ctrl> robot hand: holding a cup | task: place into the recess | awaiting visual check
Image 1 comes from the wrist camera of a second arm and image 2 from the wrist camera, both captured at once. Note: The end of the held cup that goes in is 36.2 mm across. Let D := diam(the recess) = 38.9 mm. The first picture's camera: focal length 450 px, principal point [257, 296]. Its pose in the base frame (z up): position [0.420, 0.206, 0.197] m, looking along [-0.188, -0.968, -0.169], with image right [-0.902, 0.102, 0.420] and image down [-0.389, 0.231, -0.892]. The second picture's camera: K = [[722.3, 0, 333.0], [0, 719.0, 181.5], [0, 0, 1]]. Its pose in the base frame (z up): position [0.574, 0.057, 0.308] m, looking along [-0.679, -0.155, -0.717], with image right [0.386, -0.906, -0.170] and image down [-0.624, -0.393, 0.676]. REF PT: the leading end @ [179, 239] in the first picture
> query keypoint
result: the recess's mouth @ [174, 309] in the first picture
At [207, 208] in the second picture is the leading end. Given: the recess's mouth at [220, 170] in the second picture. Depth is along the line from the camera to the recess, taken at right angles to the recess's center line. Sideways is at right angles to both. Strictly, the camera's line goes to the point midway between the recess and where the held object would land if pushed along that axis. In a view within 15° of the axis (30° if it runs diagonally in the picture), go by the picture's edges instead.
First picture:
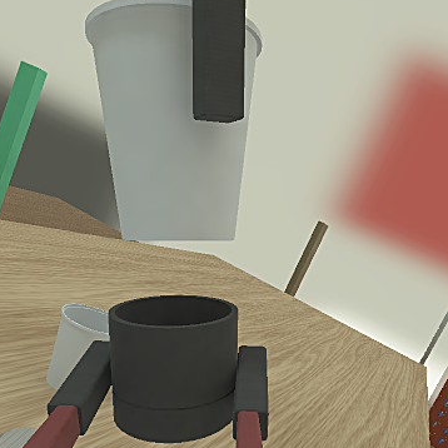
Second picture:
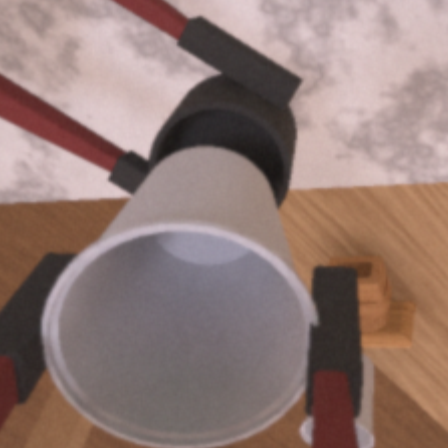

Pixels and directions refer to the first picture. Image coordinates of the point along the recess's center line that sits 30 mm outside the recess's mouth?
[173, 219]
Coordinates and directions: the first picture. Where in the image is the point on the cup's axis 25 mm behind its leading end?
[178, 161]
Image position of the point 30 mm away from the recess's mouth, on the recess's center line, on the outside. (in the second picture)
[203, 211]
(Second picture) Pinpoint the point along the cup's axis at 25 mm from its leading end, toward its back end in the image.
[199, 253]
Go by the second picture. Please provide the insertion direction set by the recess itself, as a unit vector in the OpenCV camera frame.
[0.00, -0.37, 0.93]
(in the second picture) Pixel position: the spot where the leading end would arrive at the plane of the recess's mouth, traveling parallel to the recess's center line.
[220, 177]
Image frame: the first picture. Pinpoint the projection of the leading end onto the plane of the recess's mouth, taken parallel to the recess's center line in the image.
[180, 308]
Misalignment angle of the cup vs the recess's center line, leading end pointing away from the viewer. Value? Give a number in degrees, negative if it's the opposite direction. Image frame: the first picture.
-5
